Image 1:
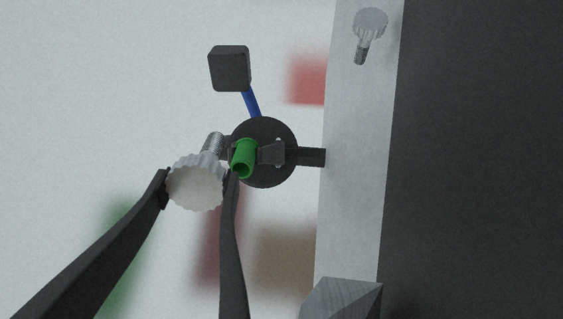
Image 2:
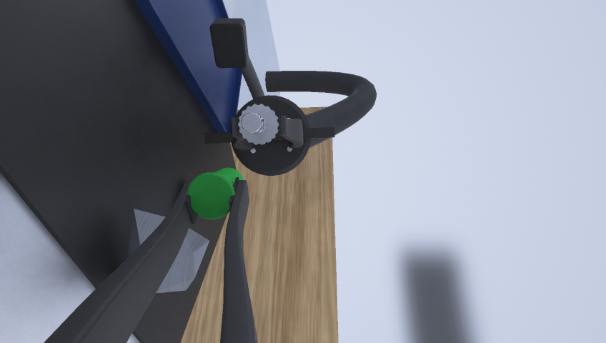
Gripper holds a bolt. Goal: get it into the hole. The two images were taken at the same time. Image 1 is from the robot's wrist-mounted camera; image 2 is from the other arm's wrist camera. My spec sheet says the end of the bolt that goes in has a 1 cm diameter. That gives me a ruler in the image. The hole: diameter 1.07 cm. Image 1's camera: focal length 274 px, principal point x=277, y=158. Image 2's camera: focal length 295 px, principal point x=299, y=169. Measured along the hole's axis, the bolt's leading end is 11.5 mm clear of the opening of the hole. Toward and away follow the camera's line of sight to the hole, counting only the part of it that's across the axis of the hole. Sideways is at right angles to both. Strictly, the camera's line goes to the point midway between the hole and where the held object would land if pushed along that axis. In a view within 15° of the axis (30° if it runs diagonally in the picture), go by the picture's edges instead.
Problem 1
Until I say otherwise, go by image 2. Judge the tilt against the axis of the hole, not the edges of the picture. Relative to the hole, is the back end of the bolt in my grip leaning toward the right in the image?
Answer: No
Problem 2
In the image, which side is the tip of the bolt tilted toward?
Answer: Right
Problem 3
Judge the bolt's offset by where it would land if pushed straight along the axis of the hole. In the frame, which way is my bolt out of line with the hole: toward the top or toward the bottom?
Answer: top
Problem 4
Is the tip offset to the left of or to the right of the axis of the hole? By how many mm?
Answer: 8.7 mm right
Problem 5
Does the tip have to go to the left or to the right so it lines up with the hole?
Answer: Left
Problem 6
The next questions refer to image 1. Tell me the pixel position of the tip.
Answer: x=216, y=139
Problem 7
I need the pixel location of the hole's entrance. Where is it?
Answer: x=241, y=169
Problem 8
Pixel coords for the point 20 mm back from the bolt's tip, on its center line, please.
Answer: x=208, y=159
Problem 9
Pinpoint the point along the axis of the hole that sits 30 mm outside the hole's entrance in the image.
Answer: x=231, y=202
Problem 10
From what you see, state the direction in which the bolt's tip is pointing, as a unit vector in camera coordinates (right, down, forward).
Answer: [0.01, -0.53, 0.85]
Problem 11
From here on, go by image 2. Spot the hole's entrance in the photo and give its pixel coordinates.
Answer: x=228, y=183
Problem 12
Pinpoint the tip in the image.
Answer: x=251, y=122
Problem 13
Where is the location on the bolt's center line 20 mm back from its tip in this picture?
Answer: x=255, y=123
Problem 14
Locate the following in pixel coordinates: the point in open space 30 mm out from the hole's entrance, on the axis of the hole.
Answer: x=241, y=173
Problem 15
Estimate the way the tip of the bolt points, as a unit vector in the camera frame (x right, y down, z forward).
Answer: [0.03, 0.13, -0.99]
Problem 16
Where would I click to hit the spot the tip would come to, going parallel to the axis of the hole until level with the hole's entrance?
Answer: x=246, y=122
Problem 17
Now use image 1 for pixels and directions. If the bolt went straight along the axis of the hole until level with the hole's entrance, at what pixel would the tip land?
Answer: x=221, y=129
